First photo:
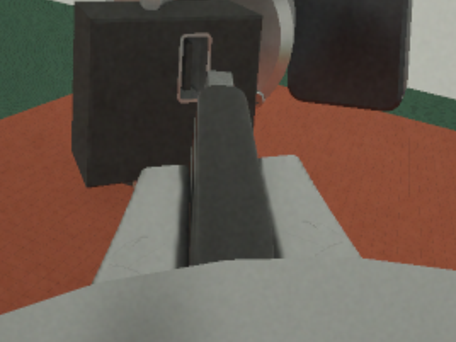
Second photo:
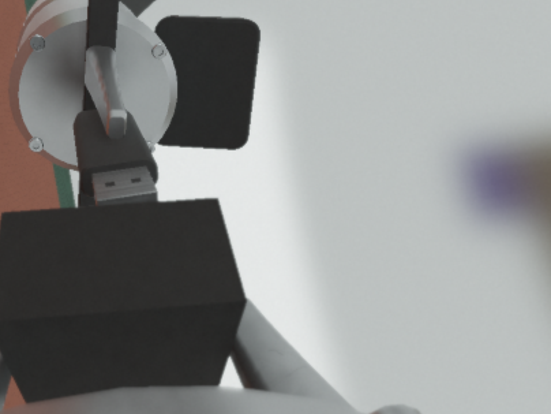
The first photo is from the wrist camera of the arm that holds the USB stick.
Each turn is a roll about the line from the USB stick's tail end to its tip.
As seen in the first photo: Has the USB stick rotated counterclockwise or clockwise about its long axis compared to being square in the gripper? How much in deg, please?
10° clockwise
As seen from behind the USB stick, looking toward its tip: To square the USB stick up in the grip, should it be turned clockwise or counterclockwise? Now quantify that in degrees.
10° counterclockwise
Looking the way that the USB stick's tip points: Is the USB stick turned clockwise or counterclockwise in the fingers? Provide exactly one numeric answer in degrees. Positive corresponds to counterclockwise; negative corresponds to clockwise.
-10
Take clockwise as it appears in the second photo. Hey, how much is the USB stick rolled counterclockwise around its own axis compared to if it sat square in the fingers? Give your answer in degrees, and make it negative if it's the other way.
+10
